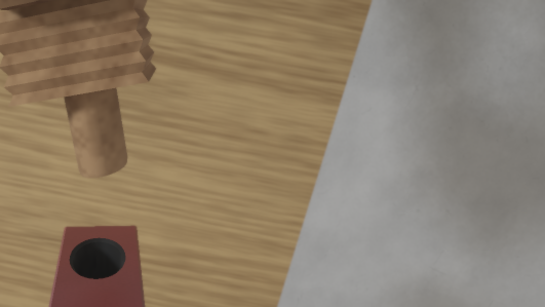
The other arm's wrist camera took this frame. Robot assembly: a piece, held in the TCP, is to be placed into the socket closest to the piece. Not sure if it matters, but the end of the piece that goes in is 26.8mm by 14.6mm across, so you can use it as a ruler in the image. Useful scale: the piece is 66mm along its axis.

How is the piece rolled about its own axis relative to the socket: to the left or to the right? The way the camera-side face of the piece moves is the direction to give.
Left
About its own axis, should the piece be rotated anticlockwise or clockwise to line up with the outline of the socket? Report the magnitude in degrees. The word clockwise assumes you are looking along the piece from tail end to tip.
7° anticlockwise
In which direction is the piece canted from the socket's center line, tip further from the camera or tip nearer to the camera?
Nearer
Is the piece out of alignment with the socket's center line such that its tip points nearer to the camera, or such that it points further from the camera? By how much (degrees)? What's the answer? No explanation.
4° nearer
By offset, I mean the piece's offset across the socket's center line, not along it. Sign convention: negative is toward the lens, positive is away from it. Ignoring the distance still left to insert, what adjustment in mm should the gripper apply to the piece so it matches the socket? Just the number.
-8.6
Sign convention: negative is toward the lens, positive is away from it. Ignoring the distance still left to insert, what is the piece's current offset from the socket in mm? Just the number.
8.6
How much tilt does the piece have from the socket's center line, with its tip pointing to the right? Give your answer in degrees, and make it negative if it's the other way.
9
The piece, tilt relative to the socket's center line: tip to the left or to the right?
Right
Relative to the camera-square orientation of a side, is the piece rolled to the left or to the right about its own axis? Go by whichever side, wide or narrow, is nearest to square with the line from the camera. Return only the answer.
Left
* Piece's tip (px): (104, 166)
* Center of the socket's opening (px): (97, 256)
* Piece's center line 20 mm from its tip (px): (91, 97)
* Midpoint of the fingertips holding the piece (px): (76, 4)
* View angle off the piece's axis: 78°
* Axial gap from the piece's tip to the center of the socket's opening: 25.7 mm
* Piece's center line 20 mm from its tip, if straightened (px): (102, 96)
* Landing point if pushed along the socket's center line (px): (105, 245)
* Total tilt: 10°
